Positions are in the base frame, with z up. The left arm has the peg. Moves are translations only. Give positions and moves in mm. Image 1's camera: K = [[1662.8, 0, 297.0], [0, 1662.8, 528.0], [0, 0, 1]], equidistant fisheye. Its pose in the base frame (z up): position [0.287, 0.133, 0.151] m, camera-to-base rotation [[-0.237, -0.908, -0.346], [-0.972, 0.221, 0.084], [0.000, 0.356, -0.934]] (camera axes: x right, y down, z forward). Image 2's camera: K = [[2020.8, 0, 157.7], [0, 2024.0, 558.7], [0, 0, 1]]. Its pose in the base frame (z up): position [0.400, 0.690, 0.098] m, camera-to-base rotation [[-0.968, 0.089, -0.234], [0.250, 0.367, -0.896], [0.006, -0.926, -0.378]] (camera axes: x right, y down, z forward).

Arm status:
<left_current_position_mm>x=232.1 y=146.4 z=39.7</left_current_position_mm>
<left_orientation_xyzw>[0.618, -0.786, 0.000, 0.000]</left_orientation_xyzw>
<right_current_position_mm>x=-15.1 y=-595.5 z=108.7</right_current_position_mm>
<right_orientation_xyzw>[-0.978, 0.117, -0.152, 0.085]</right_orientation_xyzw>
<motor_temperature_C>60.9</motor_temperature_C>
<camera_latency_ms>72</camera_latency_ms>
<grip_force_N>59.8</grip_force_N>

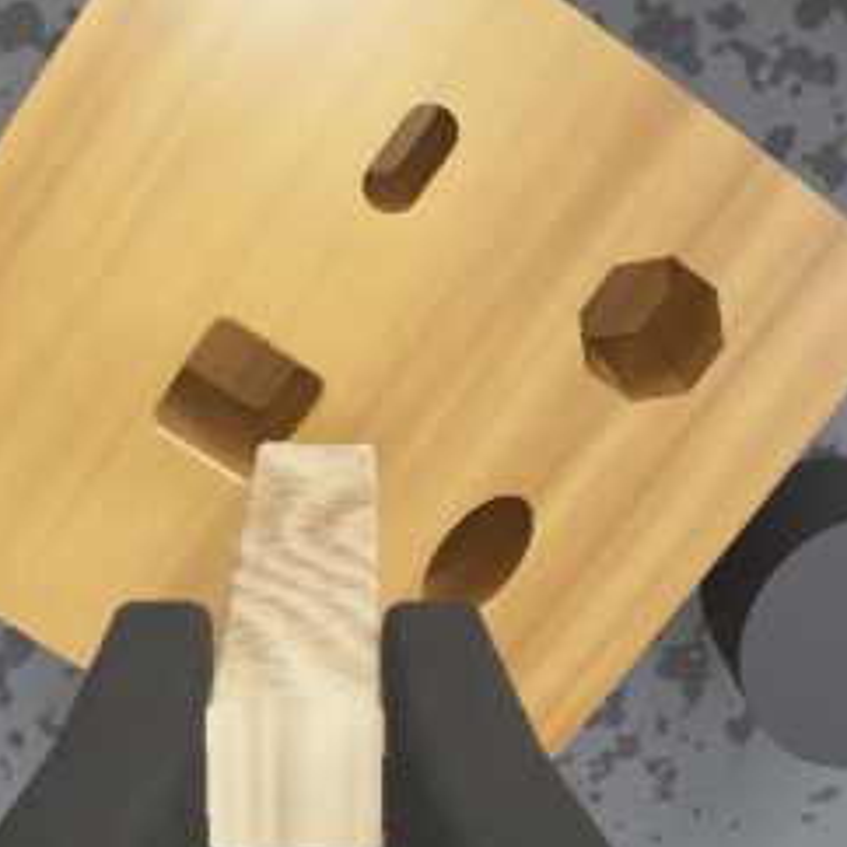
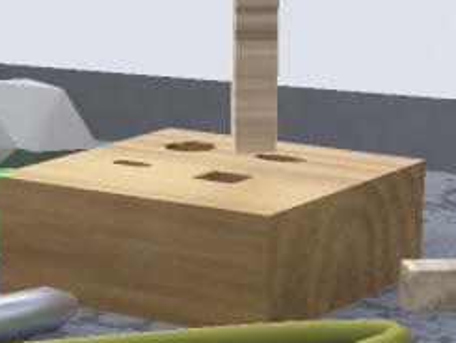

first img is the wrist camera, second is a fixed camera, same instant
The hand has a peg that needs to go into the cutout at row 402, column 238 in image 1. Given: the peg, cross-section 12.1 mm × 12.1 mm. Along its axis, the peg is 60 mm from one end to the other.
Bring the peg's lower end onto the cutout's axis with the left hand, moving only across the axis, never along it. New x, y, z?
x=242.3 y=152.2 z=39.7
